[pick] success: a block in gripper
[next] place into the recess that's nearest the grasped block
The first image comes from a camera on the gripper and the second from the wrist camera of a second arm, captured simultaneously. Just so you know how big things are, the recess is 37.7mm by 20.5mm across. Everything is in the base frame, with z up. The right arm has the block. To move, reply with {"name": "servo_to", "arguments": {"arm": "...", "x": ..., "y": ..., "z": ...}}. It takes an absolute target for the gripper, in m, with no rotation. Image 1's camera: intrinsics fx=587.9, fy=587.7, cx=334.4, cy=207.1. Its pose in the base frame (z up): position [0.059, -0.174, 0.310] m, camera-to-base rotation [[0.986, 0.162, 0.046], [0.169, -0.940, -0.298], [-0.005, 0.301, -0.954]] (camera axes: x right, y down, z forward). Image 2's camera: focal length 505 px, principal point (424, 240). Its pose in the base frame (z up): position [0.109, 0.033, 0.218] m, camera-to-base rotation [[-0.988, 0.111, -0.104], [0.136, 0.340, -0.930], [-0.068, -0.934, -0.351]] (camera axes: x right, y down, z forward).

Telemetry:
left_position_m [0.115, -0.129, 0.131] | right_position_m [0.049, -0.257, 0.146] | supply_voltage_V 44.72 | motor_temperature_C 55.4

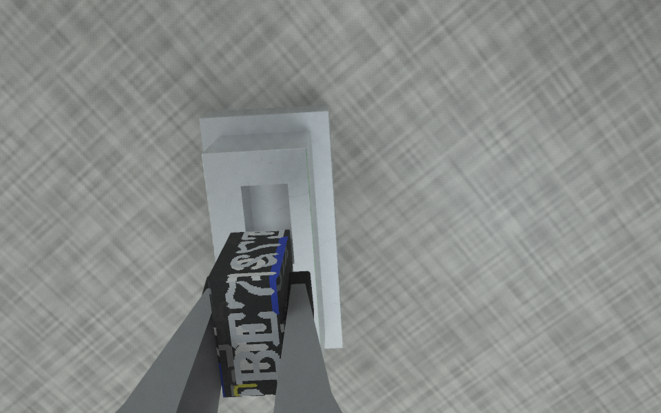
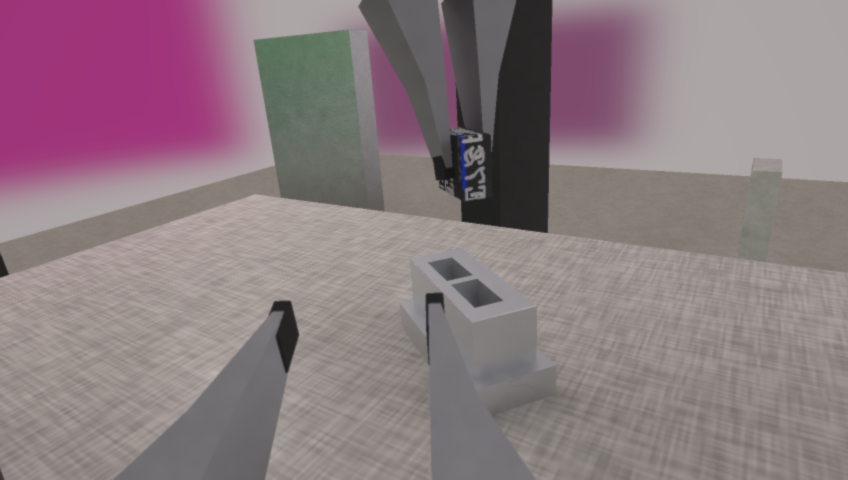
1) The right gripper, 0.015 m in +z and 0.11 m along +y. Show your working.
Now at [0.049, -0.257, 0.146]
Move by [0.000, 0.110, 0.015]
x: 0.049 + 0.000 = 0.049
y: -0.257 + 0.110 = -0.147
z: 0.146 + 0.015 = 0.161
Answer: {"name": "servo_to", "arguments": {"arm": "right", "x": 0.049, "y": -0.147, "z": 0.161}}
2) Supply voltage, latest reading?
44.72 V
